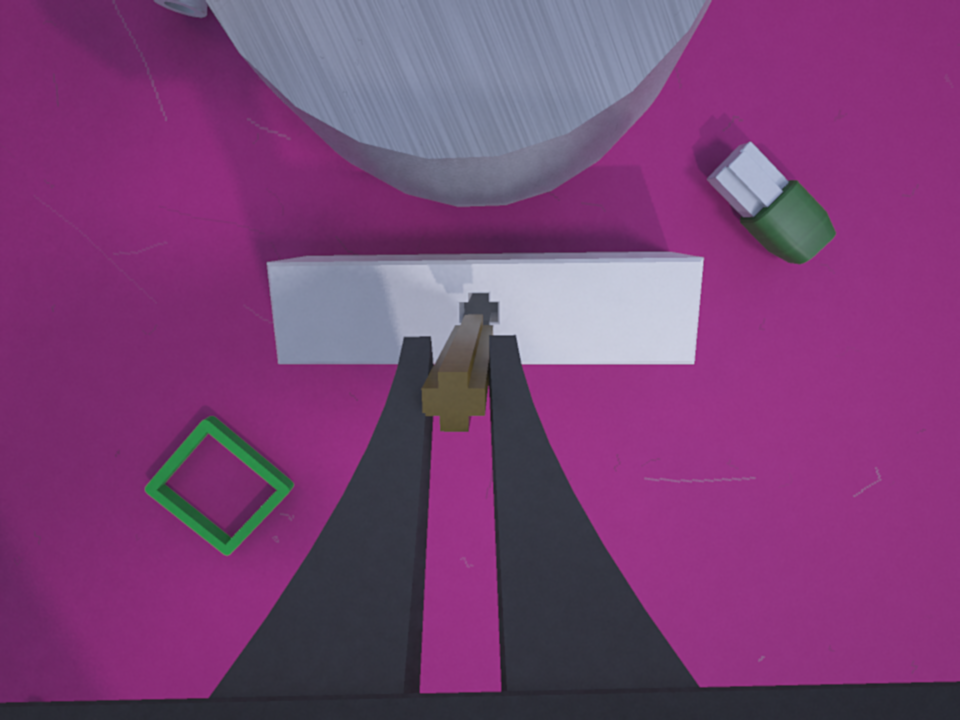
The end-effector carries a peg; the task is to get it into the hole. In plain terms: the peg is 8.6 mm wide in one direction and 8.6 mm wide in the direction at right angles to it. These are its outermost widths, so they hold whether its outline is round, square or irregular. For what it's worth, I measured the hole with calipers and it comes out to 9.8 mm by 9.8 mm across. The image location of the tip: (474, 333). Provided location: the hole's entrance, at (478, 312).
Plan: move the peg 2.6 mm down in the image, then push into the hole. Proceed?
No. That move goes the wrong way. Shift the peg 2.6 mm up in the image. Then guide it straight in.
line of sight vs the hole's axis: 10 deg
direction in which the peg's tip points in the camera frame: [0.05, -0.25, 0.97]
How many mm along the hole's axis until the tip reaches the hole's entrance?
Can't tell exactly when looking along the axis: about 8 to 22 mm. A side view would settle it.
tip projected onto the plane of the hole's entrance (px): (477, 322)
